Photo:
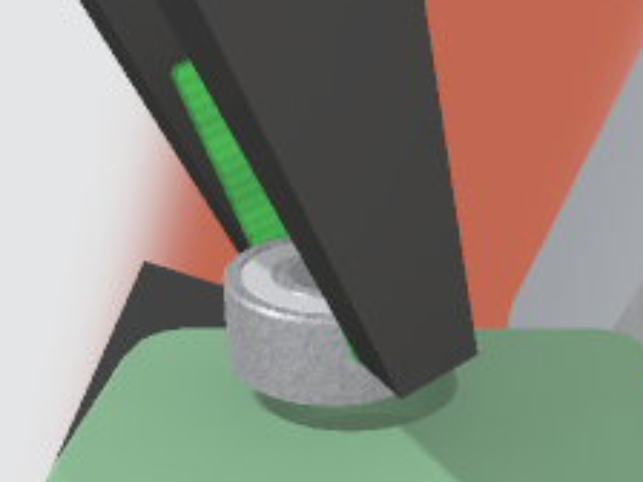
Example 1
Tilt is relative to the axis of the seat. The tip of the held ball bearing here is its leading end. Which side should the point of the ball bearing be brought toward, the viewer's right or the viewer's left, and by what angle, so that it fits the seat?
The viewer's right, 4°
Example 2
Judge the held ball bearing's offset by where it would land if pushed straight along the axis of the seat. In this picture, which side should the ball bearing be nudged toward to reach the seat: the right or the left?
It should be nudged toward the right.
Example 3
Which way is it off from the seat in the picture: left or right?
Left
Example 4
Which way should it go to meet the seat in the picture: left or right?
Right
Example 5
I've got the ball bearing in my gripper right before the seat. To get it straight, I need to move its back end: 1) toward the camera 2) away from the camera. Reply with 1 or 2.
2
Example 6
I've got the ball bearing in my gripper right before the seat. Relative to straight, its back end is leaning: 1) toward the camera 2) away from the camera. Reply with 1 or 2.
1
